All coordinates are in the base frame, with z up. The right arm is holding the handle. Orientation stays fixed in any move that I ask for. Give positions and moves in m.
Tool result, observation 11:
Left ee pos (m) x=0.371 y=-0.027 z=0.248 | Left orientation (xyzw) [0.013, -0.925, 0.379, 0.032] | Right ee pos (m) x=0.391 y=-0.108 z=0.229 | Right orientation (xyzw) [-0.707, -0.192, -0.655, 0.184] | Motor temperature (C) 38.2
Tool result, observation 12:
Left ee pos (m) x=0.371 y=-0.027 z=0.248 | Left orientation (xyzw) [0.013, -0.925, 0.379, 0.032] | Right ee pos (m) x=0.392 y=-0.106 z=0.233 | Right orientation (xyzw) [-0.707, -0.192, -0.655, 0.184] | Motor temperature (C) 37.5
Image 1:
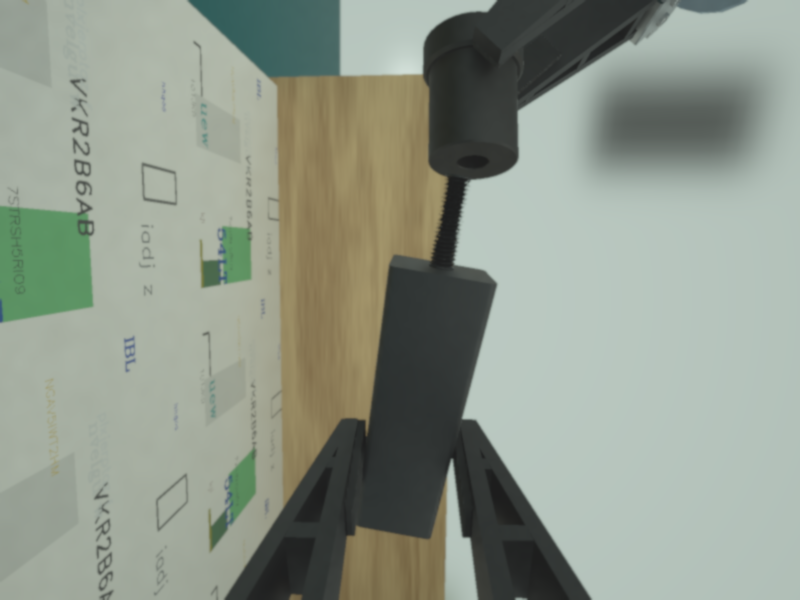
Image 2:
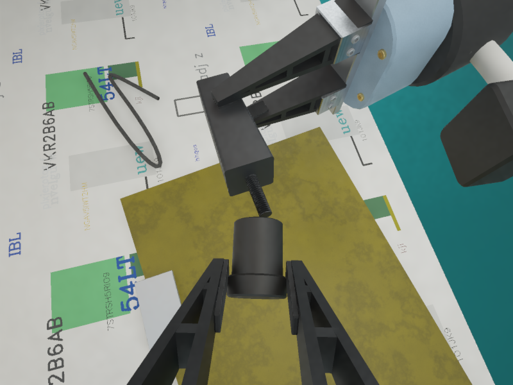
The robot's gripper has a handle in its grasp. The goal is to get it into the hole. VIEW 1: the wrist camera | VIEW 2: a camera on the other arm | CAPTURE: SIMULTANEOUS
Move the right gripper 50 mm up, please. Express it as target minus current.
x=0.000 y=0.000 z=0.050
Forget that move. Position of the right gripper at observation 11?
x=0.391 y=-0.108 z=0.229
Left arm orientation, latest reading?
[0.013, -0.925, 0.379, 0.032]
